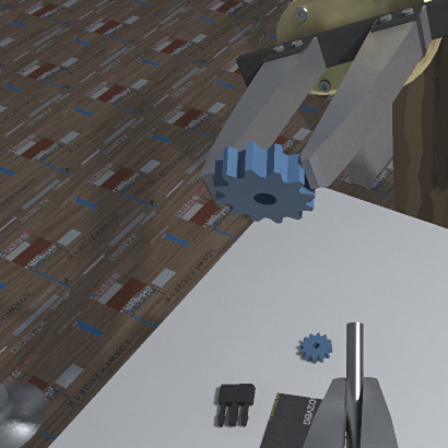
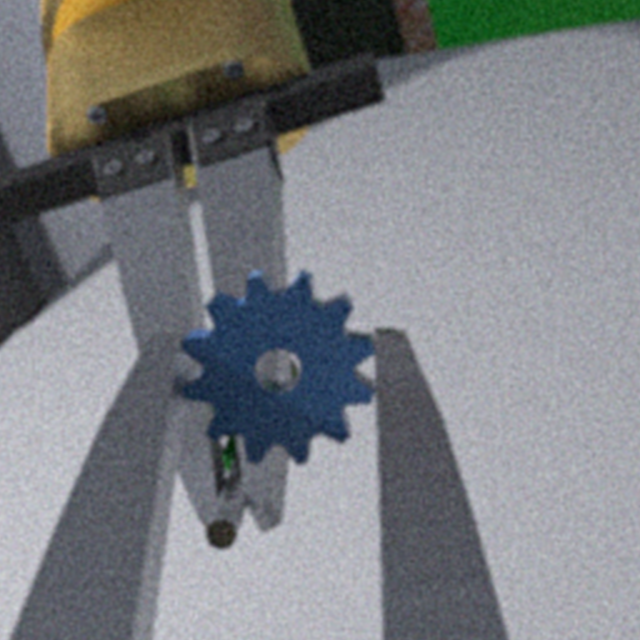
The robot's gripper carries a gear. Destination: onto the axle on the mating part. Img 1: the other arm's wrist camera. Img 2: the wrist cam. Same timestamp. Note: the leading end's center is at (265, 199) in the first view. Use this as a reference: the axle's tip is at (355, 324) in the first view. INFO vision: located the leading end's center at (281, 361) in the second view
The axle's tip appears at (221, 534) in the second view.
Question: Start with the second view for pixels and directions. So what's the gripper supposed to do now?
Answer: Move the gear 11.4 mm left and 32.4 mm down in the image. Then guide it straight on.
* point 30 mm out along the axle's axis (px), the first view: (355, 230)
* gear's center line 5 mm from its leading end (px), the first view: (265, 181)
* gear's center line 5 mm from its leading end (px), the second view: (279, 368)
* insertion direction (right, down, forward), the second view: [0.01, -0.16, 0.99]
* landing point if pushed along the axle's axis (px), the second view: (292, 332)
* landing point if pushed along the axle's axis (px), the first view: (262, 292)
